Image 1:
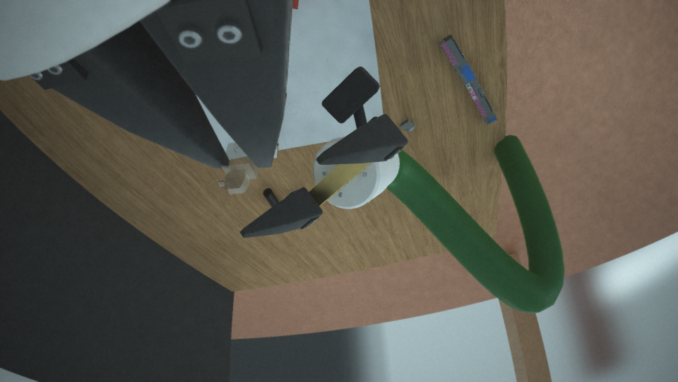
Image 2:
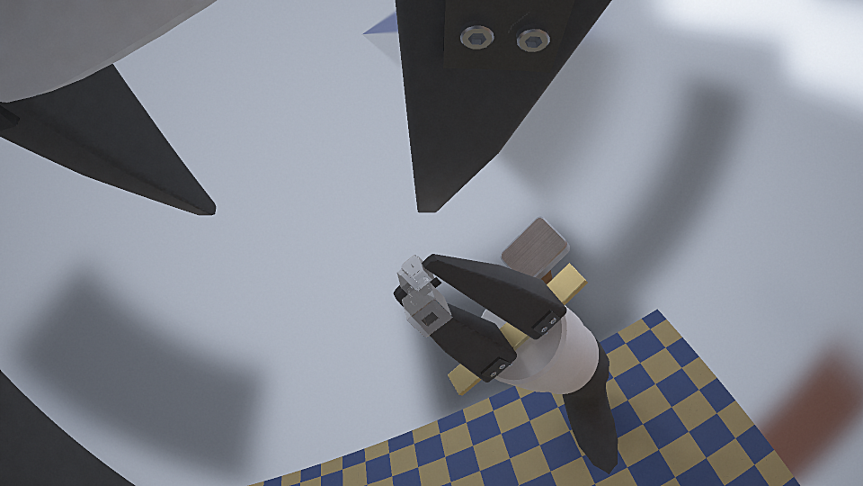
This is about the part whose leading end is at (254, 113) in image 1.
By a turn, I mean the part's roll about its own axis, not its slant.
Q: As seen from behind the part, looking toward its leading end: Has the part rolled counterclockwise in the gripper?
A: Yes
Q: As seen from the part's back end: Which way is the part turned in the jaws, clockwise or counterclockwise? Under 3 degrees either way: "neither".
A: Counterclockwise
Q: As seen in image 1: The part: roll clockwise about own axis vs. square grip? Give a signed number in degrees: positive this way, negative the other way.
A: -8
